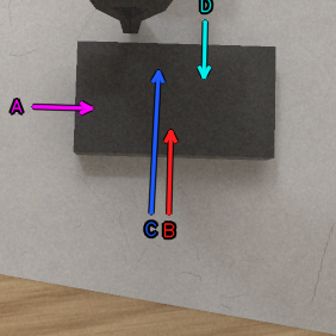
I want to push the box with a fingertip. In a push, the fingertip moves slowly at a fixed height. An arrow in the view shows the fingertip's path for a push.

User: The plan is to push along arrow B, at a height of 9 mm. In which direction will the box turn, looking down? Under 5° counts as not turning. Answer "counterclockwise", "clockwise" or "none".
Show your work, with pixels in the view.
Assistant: The push goes from (168, 213) to (170, 131).
In the view, it goes mostly up.
The center of mass is at (174, 101).
The push's line passes through the center of mass.
Pushing up, through the center of mass, slides it with almost no turn.
Answer: none
